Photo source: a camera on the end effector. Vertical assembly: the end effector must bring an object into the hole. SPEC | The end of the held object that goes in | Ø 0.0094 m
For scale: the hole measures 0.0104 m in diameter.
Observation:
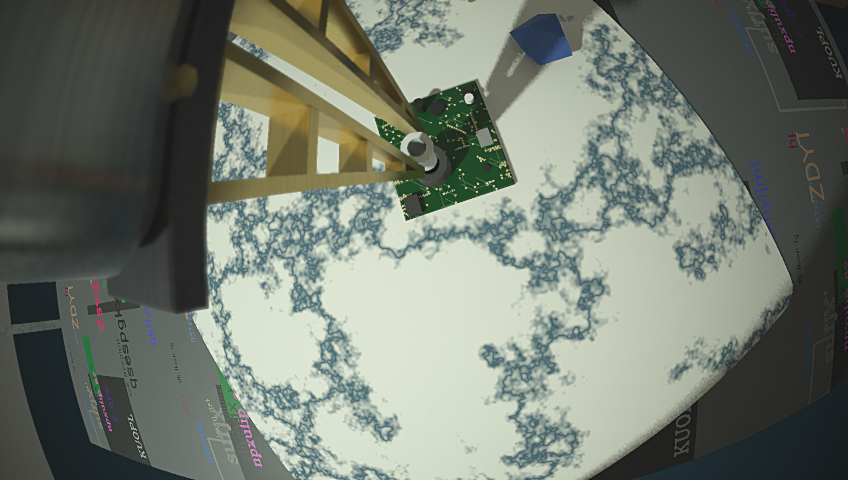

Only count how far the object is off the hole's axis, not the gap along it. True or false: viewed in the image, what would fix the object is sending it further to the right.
False
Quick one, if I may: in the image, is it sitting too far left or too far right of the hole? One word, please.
right
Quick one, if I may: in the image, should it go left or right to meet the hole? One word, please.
left
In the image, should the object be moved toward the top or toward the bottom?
Top
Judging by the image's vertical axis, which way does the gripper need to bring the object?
Up
